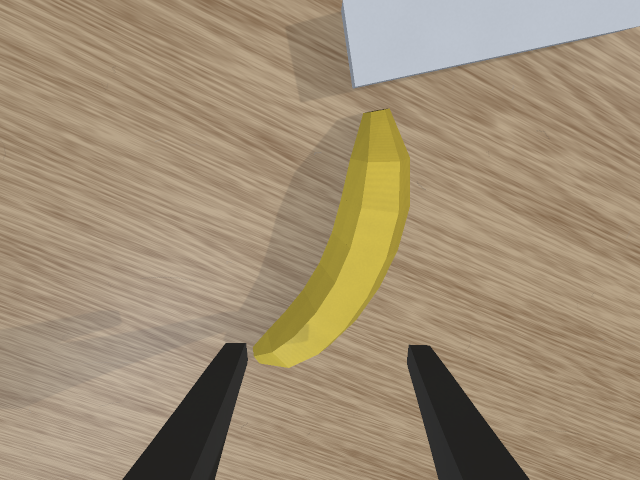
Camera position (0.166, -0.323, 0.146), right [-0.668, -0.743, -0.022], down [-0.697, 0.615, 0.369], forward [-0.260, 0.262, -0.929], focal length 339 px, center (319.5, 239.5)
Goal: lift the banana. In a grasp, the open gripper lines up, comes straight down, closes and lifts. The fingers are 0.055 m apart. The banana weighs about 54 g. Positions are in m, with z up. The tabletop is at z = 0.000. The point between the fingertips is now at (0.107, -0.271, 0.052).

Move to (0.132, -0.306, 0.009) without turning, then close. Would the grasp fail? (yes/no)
no

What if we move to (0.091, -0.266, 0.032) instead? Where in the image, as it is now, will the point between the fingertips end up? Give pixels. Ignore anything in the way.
(343, 349)

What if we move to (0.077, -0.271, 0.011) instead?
(369, 332)
